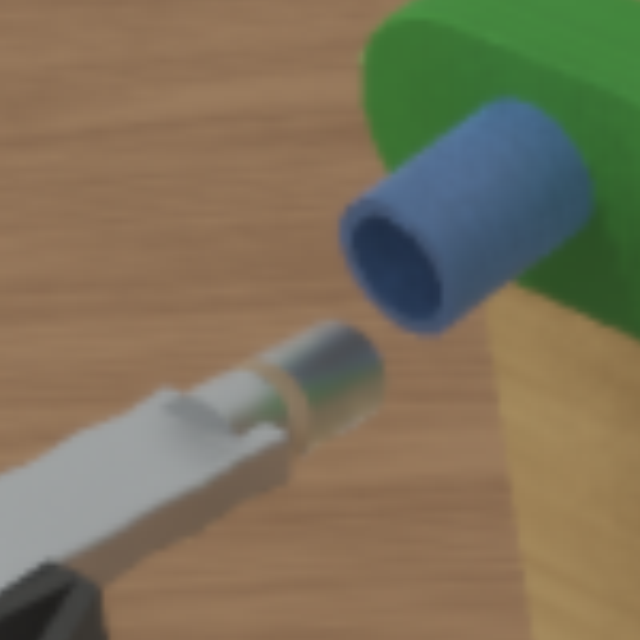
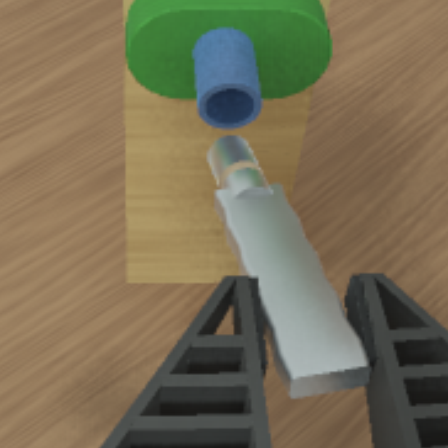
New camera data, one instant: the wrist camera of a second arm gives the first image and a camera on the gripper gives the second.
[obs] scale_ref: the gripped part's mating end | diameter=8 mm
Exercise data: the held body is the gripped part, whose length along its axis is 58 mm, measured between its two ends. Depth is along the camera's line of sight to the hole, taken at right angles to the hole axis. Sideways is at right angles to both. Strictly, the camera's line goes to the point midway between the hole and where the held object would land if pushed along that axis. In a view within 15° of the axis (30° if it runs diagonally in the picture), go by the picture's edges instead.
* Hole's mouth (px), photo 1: (396, 268)
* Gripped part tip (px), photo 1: (344, 370)
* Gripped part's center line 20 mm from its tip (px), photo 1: (175, 462)
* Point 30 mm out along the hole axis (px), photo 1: (102, 485)
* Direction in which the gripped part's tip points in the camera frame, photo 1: [0.52, -0.28, 0.81]
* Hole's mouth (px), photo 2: (229, 106)
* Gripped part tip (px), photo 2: (228, 153)
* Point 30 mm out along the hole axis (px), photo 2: (243, 238)
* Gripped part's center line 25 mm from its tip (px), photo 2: (264, 233)
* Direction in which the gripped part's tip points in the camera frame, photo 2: [-0.14, -0.48, 0.86]
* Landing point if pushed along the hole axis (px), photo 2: (226, 128)
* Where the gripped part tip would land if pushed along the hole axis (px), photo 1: (403, 326)
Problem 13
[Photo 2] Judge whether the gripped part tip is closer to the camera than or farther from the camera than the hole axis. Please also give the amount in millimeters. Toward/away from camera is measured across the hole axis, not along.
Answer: 5 mm farther
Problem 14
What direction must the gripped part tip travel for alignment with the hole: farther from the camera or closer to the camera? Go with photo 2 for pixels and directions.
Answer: Closer
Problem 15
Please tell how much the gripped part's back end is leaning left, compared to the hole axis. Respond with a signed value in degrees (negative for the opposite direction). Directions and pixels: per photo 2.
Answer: -10
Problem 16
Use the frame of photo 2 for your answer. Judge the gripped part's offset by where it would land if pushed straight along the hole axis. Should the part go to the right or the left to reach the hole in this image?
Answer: The right
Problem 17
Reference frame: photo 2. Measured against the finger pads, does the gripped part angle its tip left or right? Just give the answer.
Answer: Left
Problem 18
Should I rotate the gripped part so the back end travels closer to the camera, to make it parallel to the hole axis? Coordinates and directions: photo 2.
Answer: No
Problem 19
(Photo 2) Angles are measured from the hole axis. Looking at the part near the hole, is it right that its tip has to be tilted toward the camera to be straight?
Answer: Yes
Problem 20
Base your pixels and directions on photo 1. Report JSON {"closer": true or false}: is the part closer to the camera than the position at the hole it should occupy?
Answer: {"closer": false}
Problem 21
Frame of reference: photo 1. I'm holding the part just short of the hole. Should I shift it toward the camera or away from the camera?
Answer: I should shift it toward the camera.
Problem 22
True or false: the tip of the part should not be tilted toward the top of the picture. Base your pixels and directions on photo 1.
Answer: False
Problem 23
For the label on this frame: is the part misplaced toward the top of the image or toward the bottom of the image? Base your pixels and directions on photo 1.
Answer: Bottom
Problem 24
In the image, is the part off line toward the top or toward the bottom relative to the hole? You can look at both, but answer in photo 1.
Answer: Toward the bottom
